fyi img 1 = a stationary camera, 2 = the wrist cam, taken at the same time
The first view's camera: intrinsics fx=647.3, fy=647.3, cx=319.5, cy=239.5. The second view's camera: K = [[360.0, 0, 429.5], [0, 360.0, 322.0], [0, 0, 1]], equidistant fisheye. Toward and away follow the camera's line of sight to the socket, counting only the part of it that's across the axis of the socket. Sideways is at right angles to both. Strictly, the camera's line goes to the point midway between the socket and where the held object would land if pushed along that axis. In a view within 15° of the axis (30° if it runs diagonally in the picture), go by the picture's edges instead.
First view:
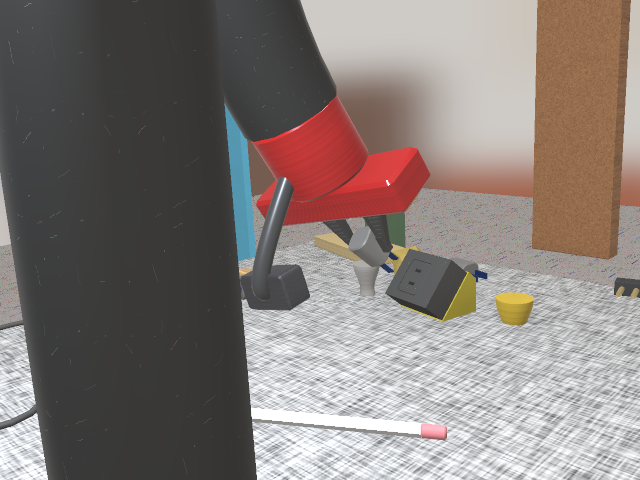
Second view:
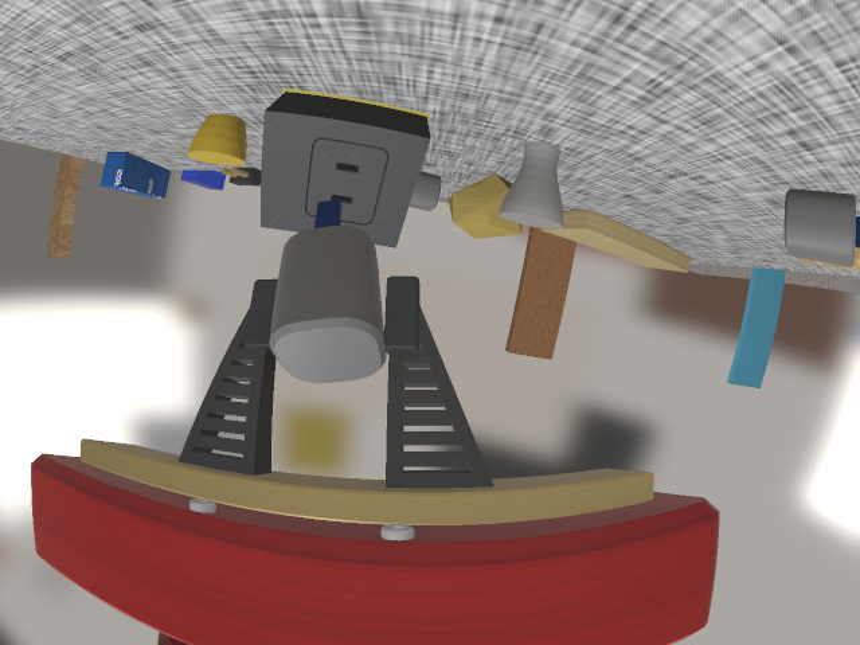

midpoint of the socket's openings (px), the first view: (414,276)
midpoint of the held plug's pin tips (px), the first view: (393,265)
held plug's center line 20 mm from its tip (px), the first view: (378,253)
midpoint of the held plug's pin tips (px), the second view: (333,220)
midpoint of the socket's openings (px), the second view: (344,183)
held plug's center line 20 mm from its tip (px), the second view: (331,271)
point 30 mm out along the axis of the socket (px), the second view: (331,235)
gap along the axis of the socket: 27.0 mm
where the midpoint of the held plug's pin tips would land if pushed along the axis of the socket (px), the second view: (345,175)
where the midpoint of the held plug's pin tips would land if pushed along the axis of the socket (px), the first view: (412,280)
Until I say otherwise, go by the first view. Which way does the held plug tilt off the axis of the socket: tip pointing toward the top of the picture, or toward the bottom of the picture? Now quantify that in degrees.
1° down
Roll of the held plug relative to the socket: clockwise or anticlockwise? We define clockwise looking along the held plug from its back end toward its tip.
anticlockwise
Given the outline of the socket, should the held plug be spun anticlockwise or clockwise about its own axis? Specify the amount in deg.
17° clockwise
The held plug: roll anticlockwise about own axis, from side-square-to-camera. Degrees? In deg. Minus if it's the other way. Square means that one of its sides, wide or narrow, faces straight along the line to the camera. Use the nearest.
31
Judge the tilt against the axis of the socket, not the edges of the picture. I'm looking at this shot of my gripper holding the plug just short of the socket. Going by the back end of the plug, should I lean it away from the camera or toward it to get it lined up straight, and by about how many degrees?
Toward the camera, 7°
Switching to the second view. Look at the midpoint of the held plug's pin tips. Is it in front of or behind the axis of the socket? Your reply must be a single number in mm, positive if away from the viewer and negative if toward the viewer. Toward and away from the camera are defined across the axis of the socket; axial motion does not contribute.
-3.3
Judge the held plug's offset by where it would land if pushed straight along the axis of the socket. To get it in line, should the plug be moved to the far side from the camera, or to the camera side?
To the far side from the camera, 3.3 mm.
